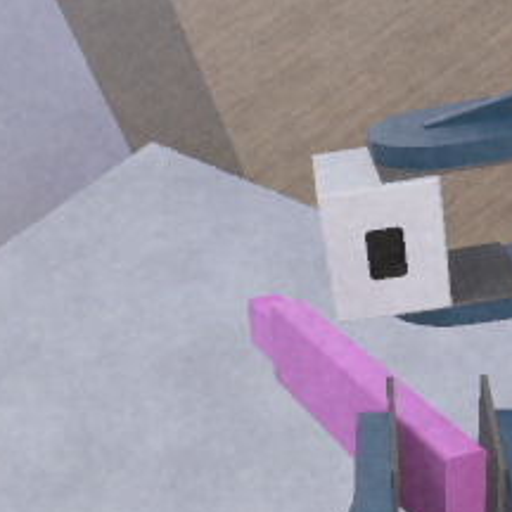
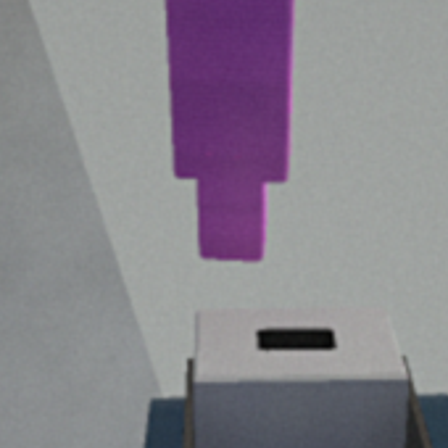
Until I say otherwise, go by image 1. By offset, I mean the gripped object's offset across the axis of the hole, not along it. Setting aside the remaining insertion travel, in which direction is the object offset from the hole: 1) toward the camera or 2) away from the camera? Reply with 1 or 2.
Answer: 2

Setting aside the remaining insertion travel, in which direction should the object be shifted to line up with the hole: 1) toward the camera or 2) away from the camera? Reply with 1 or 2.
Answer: 1

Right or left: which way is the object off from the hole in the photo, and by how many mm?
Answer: Left, 18.6 mm

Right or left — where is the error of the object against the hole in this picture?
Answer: Left

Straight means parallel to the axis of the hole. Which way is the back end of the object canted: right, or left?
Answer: It's canted right.

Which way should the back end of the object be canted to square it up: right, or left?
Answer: It should be canted left.

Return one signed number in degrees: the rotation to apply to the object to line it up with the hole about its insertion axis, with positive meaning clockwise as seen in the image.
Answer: -6.2
